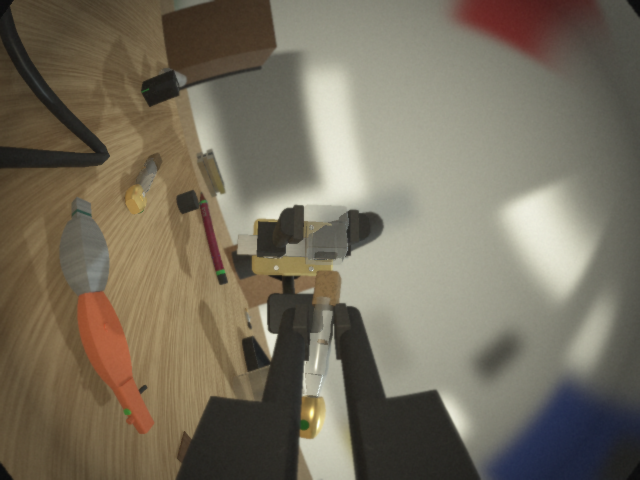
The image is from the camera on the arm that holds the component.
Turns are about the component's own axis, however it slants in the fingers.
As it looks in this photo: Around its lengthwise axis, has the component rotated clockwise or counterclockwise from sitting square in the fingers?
Counterclockwise
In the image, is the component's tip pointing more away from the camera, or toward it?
Away
